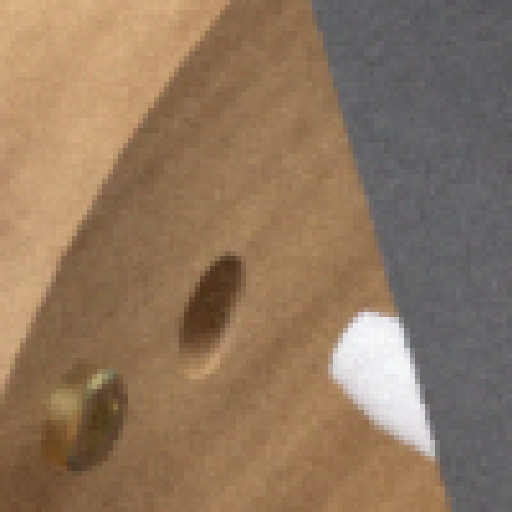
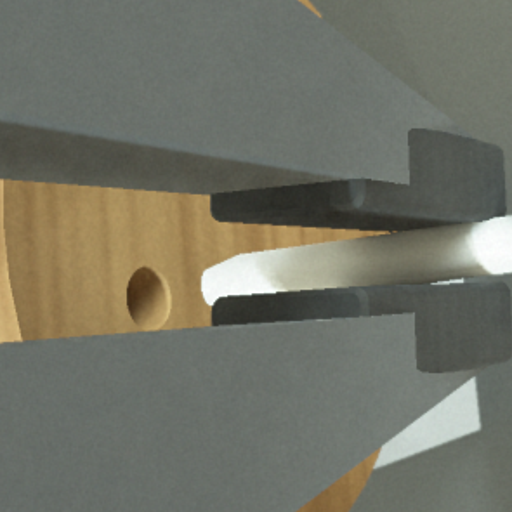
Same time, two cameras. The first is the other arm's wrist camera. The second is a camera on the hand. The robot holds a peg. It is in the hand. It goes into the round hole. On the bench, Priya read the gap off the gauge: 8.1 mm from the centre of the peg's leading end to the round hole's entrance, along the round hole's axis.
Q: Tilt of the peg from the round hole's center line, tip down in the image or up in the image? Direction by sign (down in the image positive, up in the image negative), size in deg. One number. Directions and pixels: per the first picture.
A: -10
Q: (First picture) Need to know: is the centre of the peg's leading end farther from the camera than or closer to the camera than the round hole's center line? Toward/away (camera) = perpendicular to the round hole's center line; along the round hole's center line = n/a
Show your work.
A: The first picture: tip at (348, 344), round hole at (212, 316)
The second picture: tip at (209, 287), round hole at (149, 298)
Let g be the gap along the axis, d the offset away from the first picture's camera, and s the offset downward in the first picture
s ≈ -1.0 mm
In the first picture it looks 6.9 mm out along the axis: 0.91 g + 0.42 d = 6.9
In the second picture it looks -0.2 mm across the axis (down is positive): -0.68 d + 0.74 s = -0.2
Solving: g = 7.9 mm, d = -0.8 mm
So: Closer
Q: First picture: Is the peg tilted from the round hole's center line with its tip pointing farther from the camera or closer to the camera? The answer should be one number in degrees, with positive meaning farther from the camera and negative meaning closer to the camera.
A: -10
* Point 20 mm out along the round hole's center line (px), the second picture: (323, 270)
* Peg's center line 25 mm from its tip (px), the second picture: (457, 251)
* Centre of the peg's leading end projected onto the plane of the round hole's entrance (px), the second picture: (140, 298)
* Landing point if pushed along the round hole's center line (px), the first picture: (212, 294)
